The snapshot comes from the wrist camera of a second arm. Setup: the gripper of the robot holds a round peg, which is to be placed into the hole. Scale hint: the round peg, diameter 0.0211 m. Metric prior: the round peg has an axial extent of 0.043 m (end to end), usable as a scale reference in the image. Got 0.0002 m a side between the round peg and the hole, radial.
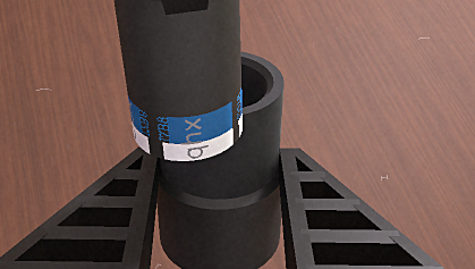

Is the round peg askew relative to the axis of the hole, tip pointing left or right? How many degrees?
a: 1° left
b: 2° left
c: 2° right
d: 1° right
c
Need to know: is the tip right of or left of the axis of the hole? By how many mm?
6.5 mm left
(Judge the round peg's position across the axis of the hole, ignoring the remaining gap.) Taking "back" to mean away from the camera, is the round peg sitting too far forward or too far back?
too far forward
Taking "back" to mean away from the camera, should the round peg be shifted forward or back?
back
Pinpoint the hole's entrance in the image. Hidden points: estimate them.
(219, 80)
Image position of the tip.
(188, 126)
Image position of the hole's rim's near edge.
(220, 107)
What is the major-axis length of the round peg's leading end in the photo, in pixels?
109
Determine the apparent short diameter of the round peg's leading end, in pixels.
63
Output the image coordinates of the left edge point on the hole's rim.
(170, 81)
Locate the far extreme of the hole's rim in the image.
(217, 56)
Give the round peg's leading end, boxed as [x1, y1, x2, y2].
[133, 97, 242, 160]
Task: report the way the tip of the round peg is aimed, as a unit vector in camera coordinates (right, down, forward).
[0.05, 0.82, 0.57]
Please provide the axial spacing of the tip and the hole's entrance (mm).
1.2
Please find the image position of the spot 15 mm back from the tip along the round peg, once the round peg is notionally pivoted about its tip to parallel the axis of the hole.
(185, 58)
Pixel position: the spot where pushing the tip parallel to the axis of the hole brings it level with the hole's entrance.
(188, 131)
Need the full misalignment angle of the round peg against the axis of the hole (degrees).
2
